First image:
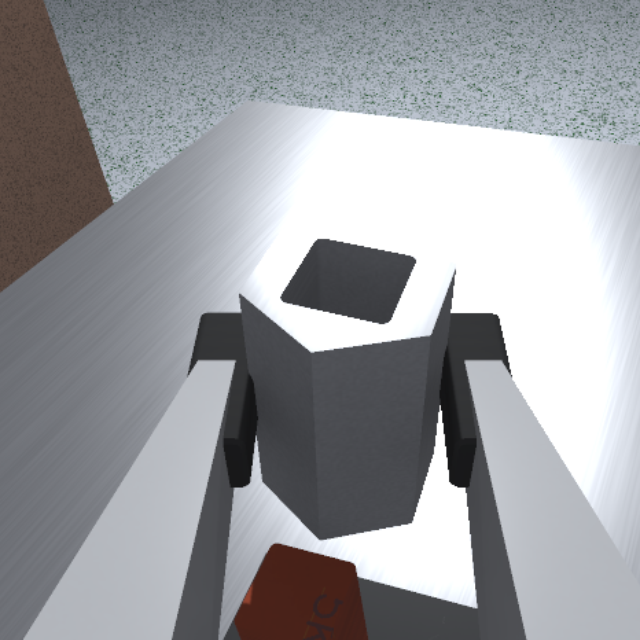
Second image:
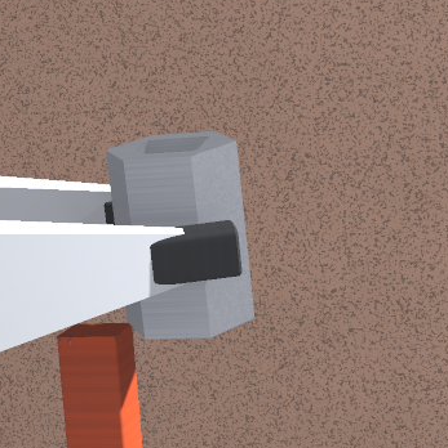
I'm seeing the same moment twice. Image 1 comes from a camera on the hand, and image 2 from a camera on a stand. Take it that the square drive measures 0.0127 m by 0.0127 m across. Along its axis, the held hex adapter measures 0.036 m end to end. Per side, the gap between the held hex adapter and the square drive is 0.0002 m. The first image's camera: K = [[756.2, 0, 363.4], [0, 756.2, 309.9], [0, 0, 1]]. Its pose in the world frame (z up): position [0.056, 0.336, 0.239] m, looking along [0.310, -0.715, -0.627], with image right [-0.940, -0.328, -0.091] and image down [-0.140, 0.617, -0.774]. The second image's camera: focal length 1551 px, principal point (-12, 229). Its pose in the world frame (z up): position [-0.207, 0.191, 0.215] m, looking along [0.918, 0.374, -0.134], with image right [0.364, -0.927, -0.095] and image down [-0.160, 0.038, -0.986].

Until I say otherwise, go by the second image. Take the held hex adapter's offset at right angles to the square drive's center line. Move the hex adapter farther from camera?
Yes
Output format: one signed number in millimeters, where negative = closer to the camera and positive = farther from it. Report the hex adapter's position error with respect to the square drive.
-6.1
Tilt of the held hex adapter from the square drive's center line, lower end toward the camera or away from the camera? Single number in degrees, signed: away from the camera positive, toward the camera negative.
6
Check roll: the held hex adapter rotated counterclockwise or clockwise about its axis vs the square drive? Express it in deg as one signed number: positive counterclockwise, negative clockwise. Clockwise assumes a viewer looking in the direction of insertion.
2
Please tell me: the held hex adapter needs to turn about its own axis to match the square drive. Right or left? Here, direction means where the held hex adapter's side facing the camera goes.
Left
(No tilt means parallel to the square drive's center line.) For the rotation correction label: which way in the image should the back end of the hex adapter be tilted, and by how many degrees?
Right, 2°
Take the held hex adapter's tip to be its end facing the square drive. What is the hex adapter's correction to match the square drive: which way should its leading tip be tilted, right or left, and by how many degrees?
Left, 2 degrees
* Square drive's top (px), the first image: (296, 593)
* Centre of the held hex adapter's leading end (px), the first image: (349, 467)
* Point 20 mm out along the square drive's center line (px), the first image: (270, 499)
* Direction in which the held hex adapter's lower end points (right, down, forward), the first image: [-0.01, 0.75, 0.66]
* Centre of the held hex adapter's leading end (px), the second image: (190, 321)
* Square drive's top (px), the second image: (94, 330)
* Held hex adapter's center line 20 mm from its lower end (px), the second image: (179, 225)
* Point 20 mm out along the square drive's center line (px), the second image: (86, 234)
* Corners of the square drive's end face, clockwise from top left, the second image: (55, 337), (75, 323), (133, 322), (115, 336)
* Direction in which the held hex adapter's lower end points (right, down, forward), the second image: [0.14, 0.96, 0.23]
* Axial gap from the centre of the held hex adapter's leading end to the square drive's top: 1.6 mm
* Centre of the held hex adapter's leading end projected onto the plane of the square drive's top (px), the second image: (190, 329)
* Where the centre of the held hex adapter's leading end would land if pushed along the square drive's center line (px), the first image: (351, 474)
